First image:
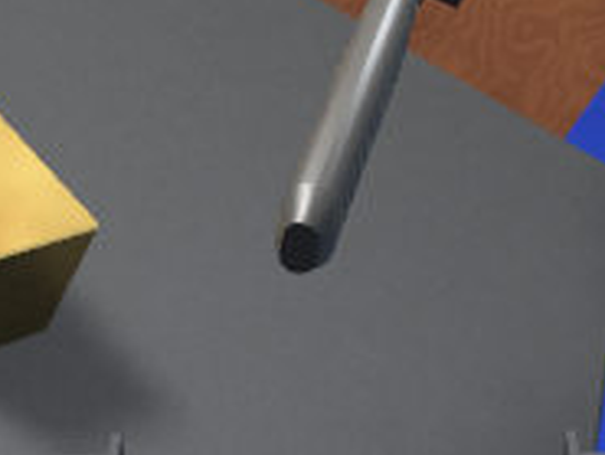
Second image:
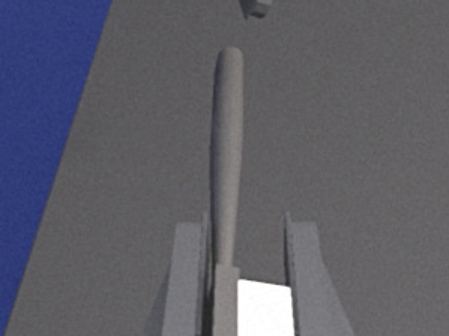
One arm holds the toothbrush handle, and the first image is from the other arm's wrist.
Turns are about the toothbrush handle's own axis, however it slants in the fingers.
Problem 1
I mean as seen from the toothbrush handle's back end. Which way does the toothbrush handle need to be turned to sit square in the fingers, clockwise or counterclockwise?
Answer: counterclockwise

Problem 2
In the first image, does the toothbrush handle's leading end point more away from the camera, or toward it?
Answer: toward

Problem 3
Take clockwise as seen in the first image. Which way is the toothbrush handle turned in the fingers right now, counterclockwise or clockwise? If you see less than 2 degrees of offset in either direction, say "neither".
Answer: counterclockwise
